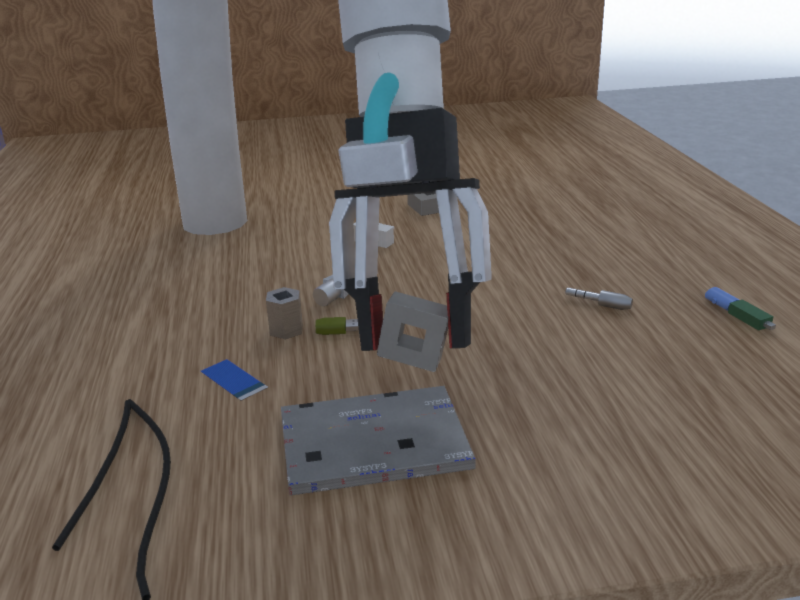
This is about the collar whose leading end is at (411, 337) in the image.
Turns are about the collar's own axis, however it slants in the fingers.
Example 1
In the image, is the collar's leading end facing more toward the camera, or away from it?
Toward
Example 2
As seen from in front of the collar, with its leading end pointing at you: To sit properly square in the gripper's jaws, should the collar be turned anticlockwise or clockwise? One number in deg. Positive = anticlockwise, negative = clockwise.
19.3
